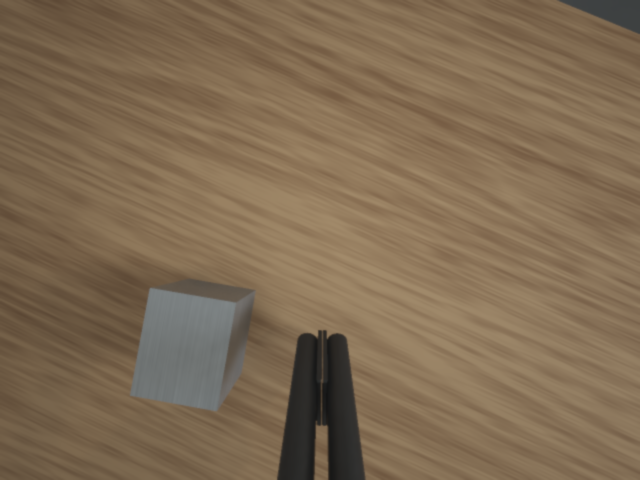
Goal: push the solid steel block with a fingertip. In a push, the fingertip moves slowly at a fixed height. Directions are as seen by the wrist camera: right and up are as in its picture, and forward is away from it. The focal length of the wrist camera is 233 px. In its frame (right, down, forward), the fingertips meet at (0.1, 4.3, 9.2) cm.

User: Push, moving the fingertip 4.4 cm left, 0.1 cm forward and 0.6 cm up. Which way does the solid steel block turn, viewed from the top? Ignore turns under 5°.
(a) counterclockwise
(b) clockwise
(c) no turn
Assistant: a
